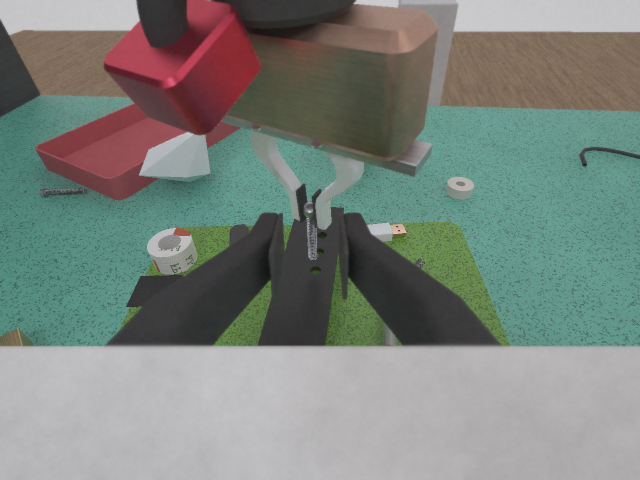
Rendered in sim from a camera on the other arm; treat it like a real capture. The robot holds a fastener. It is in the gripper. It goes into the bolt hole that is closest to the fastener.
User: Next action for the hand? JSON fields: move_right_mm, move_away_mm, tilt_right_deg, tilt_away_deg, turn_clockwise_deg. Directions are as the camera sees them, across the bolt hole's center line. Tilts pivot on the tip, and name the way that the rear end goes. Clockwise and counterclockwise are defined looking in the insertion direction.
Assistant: {"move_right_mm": 1.3, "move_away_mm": -0.3, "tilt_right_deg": -1, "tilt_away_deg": 3, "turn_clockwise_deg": 0}
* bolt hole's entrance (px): (315, 270)
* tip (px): (312, 257)
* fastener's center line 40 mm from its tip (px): (311, 210)
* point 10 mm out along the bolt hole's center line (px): (314, 259)

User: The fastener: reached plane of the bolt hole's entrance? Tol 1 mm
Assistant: no
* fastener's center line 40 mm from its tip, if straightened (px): (309, 208)
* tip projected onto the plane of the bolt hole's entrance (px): (313, 270)
